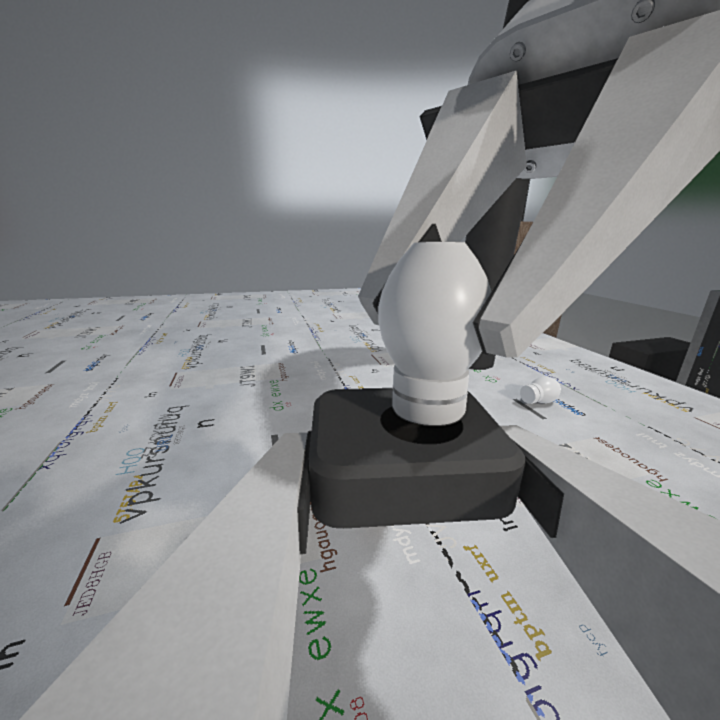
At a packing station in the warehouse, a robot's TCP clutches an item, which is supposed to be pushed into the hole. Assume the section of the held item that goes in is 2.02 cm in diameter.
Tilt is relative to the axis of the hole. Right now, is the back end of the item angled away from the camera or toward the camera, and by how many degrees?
Away from the camera, 3 degrees
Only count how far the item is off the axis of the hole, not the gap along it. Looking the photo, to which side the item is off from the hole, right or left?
Right
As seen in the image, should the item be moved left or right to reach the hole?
Left
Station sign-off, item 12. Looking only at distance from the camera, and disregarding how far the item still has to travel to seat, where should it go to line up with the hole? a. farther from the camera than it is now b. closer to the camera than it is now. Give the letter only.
b
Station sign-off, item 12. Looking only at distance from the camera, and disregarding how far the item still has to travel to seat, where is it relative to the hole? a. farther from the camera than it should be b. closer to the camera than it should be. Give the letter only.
a
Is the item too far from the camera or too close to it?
Too far from the camera, by 3 mm.
